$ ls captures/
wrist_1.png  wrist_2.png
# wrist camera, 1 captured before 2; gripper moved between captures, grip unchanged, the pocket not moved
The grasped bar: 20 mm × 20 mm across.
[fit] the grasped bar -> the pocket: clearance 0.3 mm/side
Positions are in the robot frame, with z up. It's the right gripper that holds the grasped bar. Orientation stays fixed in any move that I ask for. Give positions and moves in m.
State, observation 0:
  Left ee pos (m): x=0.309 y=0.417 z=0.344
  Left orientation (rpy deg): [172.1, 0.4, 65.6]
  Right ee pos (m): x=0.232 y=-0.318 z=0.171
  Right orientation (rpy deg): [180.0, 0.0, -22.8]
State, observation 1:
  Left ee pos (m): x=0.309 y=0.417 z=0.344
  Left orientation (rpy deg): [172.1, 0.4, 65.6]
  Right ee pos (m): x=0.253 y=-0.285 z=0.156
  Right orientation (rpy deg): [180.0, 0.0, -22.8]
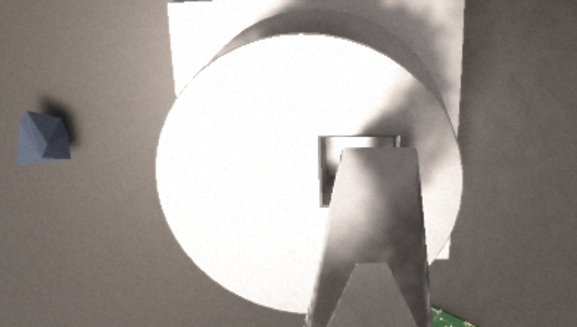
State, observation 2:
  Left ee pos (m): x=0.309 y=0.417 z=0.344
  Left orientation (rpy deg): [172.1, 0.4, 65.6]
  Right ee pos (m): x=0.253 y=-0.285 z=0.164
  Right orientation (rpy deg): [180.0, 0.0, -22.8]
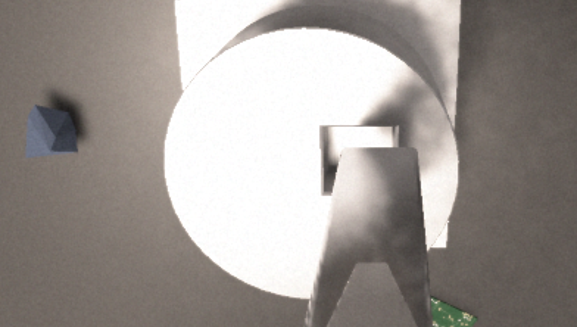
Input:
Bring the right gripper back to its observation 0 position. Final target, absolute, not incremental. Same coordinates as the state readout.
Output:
x=0.232 y=-0.318 z=0.171
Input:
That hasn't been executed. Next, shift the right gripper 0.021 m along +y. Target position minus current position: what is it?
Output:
x=0.000 y=0.021 z=0.000
